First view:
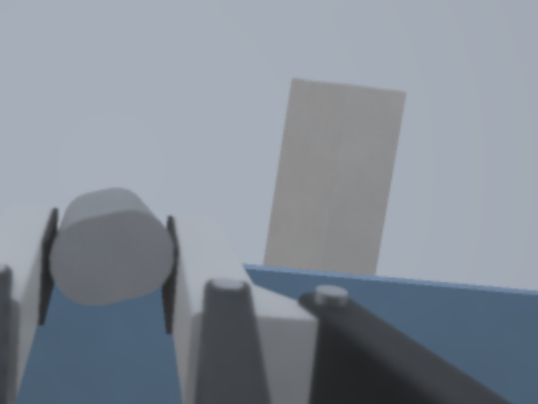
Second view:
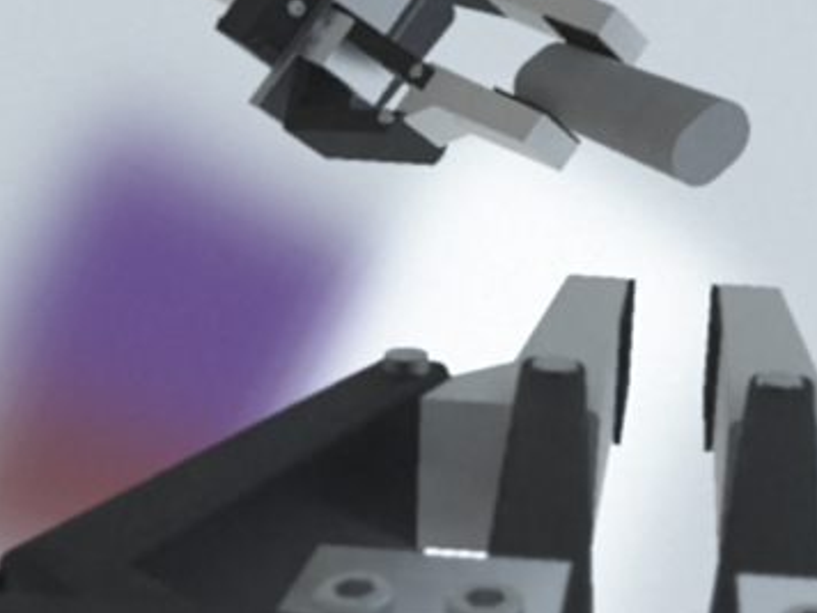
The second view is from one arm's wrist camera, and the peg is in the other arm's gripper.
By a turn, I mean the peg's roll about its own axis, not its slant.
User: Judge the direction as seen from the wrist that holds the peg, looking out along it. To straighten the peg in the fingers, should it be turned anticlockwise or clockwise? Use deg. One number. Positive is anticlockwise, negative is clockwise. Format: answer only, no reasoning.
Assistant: -16
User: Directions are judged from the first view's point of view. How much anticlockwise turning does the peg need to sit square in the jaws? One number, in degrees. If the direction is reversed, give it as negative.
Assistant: -16
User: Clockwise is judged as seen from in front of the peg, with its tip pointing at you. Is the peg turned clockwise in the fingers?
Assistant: yes
